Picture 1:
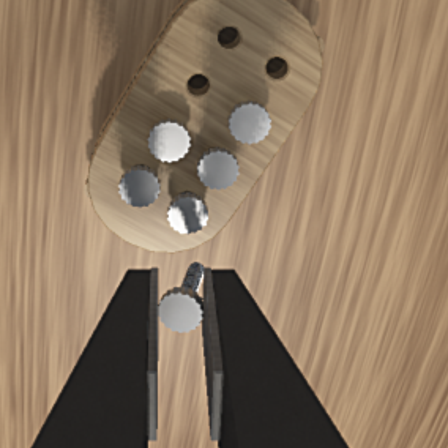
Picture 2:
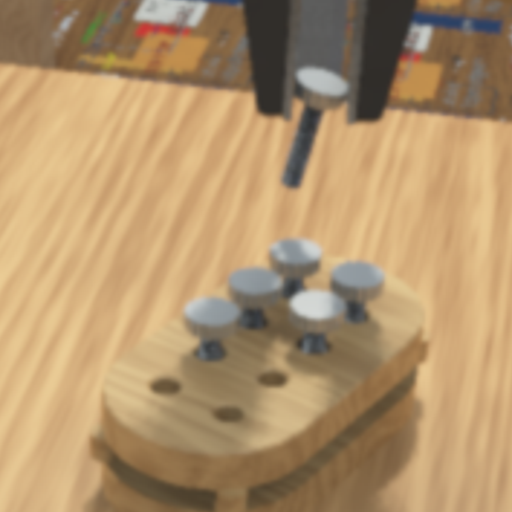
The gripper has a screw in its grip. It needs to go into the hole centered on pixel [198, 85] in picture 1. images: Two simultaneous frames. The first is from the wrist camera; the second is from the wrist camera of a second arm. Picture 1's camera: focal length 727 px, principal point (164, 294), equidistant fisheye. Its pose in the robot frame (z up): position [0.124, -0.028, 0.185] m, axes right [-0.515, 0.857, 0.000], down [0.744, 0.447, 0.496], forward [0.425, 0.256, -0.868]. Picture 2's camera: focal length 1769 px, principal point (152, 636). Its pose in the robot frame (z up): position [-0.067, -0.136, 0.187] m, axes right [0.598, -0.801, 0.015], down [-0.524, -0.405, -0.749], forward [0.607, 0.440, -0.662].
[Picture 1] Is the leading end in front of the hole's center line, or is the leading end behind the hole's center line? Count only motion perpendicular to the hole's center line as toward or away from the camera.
behind
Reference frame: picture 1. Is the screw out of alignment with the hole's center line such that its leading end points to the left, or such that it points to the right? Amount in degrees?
12.0 degrees right
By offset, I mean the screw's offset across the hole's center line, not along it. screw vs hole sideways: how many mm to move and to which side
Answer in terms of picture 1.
5.5 mm, right
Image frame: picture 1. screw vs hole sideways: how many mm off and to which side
5.5 mm, left
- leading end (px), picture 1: (196, 269)
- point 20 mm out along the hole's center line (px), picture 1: (202, 107)
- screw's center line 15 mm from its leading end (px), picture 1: (184, 300)
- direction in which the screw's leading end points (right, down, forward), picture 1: [0.21, -0.48, 0.85]
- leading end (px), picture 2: (290, 184)
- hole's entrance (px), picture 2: (272, 377)
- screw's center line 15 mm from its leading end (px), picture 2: (313, 109)
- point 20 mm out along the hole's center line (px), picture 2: (280, 274)
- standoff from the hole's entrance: 1.62 cm
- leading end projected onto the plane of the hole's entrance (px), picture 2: (284, 262)
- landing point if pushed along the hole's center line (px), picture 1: (194, 239)
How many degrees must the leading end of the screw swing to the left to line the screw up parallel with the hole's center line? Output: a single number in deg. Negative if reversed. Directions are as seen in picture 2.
-12.2
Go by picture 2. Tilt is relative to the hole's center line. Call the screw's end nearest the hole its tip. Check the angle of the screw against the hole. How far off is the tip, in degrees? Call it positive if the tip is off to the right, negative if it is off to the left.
-12.2°
